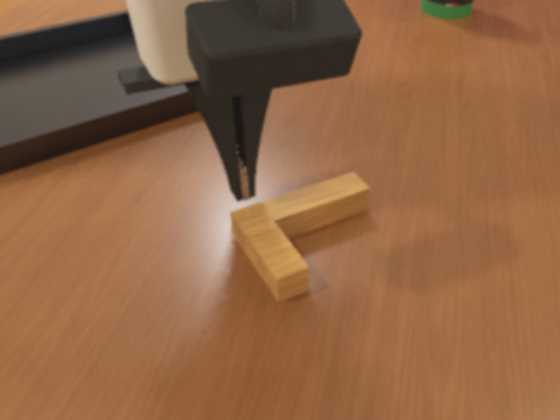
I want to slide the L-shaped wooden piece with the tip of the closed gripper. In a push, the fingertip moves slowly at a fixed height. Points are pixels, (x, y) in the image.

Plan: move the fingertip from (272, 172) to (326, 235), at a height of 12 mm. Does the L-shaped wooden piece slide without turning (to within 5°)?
No
